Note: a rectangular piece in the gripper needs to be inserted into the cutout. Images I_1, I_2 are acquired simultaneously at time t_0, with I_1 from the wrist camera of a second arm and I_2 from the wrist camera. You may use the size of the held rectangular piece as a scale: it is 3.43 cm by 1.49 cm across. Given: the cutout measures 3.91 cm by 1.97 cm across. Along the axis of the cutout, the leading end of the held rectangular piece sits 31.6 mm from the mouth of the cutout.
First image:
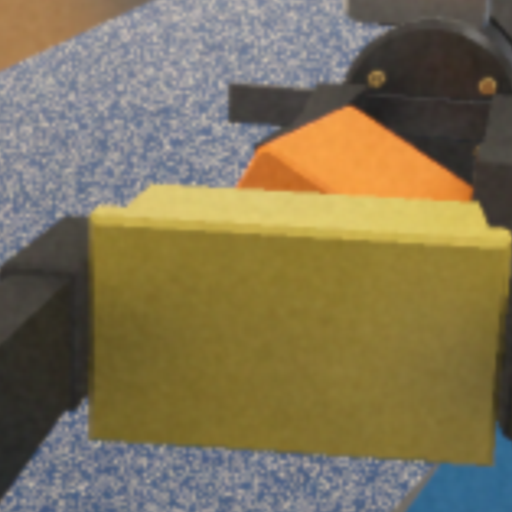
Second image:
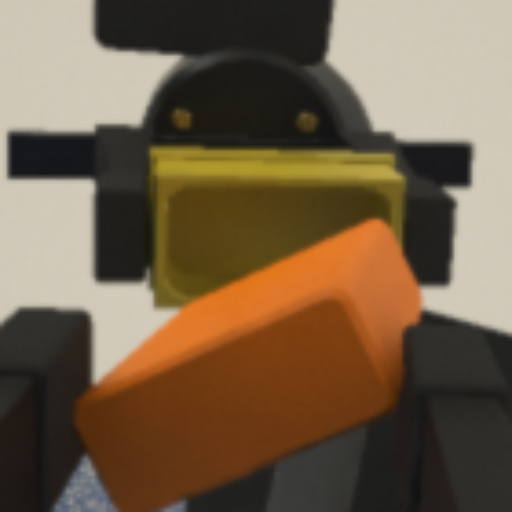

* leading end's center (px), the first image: x=322, y=233
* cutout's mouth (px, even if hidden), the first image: x=310, y=278
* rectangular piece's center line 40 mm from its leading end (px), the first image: x=386, y=182
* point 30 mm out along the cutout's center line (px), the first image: x=324, y=222
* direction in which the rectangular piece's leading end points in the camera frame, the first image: [-0.30, 0.19, -0.93]
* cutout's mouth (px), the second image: x=279, y=245
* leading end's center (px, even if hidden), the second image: x=300, y=307
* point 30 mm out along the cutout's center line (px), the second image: x=297, y=288
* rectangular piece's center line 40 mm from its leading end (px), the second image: x=241, y=390
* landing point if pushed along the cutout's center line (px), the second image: x=281, y=258
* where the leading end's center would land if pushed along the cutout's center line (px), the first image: x=307, y=295
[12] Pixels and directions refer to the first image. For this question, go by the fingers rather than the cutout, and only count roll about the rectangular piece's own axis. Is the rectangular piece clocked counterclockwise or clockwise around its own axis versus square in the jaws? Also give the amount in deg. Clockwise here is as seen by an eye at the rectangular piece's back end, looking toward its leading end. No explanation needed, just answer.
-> counterclockwise, 28 degrees
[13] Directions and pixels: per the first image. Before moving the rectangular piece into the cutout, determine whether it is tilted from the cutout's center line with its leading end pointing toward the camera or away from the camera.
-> away
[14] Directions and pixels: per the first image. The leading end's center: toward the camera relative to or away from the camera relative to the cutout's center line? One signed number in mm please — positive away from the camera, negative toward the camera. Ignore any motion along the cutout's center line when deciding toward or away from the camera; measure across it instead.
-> 2.5
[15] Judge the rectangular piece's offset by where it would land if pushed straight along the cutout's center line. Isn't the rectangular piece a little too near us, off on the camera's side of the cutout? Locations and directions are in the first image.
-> No
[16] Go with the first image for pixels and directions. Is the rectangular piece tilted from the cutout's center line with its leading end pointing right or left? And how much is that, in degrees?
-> left, 15 degrees
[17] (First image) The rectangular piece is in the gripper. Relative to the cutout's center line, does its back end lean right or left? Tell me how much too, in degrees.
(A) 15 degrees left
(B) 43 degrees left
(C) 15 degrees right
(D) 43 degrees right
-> C
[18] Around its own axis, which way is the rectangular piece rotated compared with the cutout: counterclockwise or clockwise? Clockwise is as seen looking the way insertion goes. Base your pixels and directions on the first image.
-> counterclockwise
